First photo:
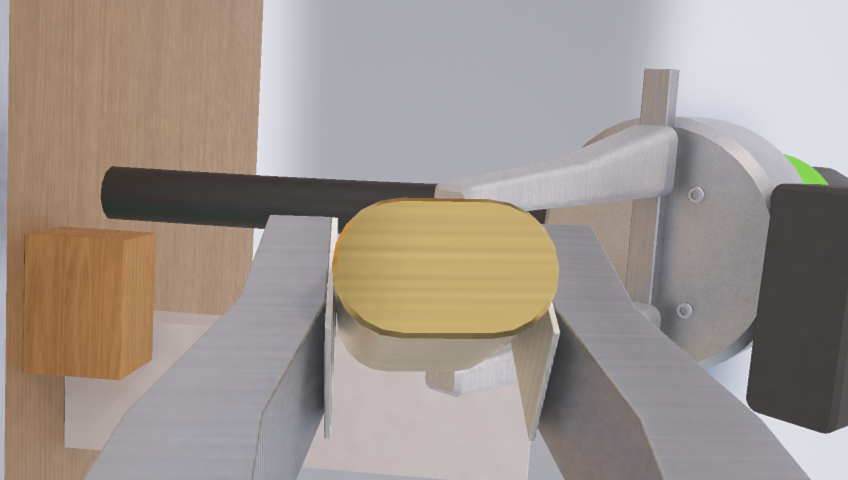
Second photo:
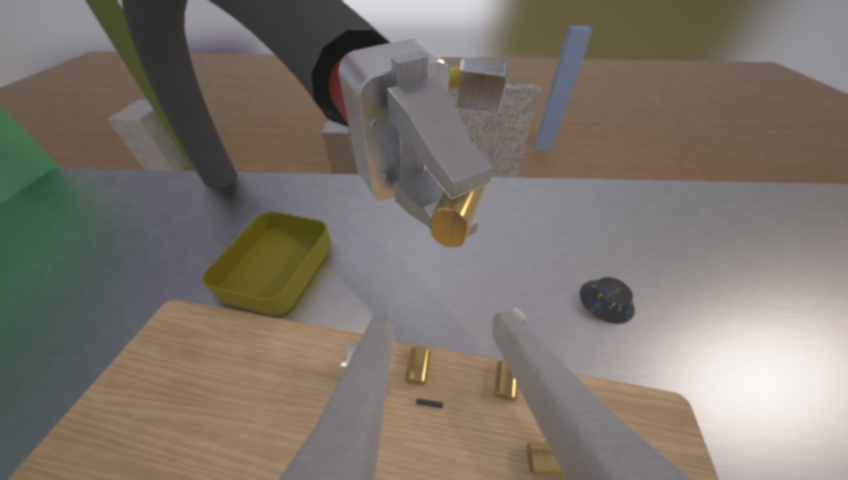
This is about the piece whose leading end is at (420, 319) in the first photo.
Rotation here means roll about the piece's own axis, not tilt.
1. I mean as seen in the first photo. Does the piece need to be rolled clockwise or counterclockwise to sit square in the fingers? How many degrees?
1 degree clockwise

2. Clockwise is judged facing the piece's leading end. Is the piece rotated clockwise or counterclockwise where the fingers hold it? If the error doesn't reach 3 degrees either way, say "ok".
ok

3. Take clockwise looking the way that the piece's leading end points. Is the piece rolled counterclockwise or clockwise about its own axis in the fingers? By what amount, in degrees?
1 degree counterclockwise

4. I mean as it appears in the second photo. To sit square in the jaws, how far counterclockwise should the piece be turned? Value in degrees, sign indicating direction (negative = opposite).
+1

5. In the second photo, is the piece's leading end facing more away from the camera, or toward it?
Toward
